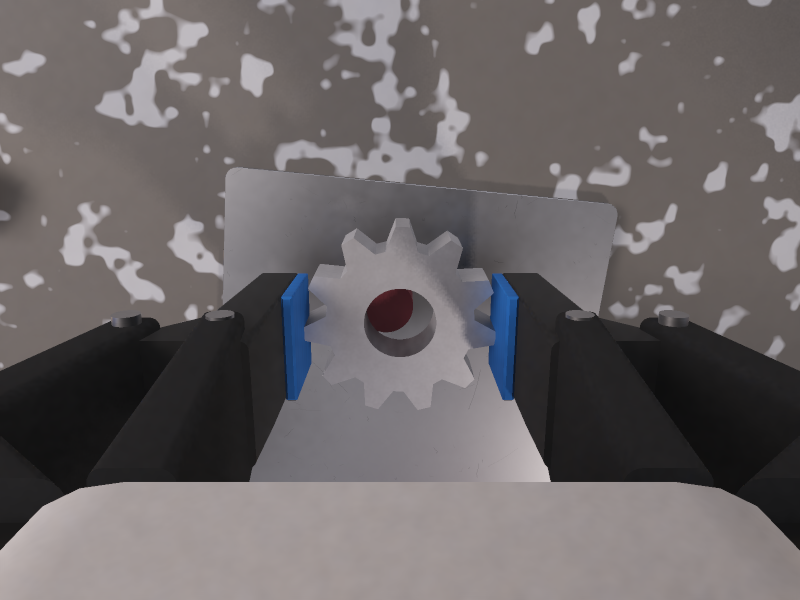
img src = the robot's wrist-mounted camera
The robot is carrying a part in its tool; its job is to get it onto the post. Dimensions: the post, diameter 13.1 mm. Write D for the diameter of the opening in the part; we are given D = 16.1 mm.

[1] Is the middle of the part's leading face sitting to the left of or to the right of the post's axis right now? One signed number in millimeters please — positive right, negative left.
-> 3

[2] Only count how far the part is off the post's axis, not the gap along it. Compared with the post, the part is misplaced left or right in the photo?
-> Right

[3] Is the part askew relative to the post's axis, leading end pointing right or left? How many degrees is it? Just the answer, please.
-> 0°
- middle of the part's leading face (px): (400, 307)
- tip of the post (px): (385, 306)
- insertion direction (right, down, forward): [0.00, -0.27, 0.96]

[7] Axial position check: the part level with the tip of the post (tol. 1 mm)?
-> yes
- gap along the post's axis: 1 mm
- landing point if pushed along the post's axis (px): (400, 306)
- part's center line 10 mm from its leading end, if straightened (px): (400, 320)
